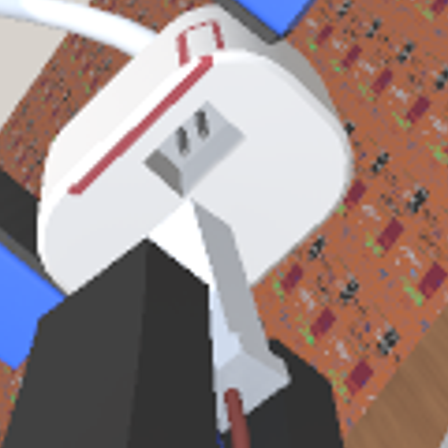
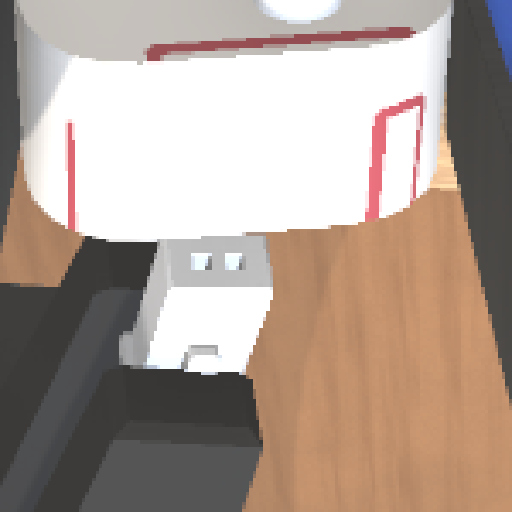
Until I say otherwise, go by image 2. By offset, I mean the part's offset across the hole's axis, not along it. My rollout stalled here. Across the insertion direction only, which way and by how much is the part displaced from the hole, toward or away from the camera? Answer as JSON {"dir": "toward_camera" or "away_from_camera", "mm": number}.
{"dir": "away_from_camera", "mm": 0.8}
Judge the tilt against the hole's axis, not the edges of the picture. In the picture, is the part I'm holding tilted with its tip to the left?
No
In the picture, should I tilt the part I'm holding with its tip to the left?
Yes
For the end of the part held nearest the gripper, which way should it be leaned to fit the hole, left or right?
right
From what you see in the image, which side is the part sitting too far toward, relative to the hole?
The left
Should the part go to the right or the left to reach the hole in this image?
The right
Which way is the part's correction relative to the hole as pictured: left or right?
Right
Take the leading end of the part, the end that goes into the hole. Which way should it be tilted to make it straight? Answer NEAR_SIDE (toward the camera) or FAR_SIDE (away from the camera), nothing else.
FAR_SIDE
